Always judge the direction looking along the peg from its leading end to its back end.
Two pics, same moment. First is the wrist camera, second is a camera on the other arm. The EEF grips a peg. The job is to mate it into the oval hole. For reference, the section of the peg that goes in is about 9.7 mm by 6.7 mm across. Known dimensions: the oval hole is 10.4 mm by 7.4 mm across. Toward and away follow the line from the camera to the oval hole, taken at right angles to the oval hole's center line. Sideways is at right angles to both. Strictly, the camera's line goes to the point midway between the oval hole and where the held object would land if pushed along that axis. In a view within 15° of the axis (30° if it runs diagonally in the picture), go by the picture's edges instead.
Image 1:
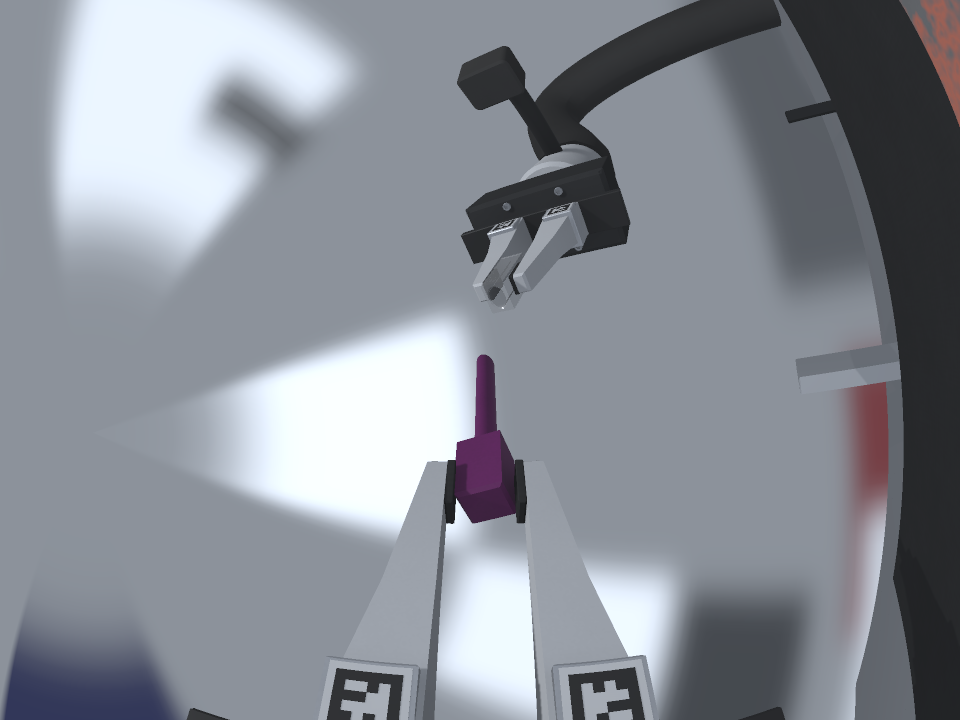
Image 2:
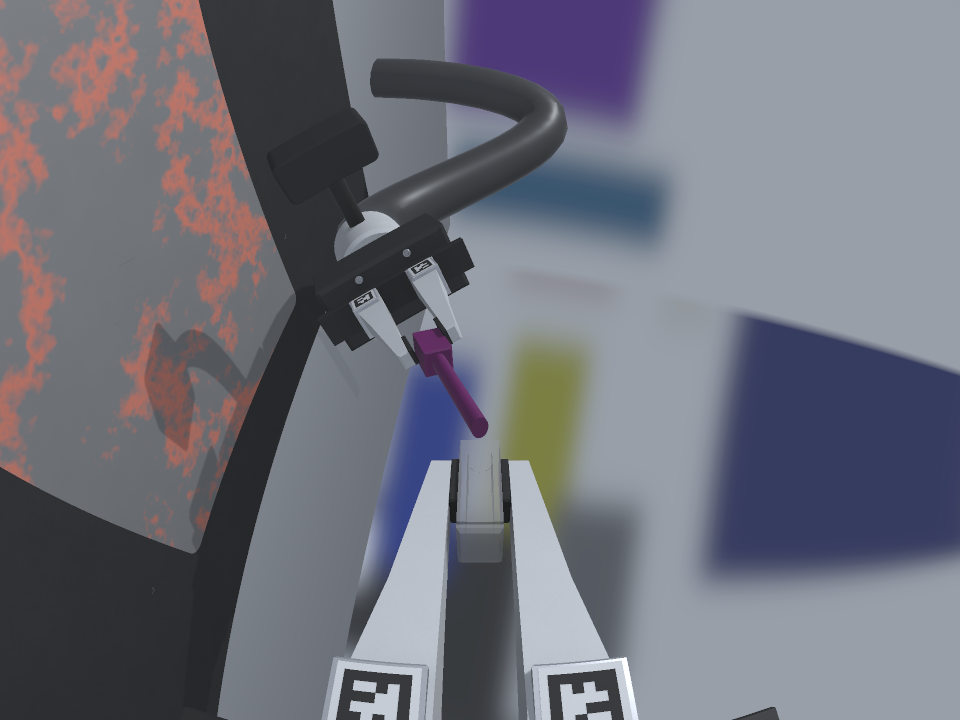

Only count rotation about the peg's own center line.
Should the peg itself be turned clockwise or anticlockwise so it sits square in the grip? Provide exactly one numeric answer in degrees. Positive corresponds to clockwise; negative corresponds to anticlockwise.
-20
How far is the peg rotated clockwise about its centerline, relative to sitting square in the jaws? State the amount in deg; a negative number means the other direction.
+20
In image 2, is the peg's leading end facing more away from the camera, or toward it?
toward
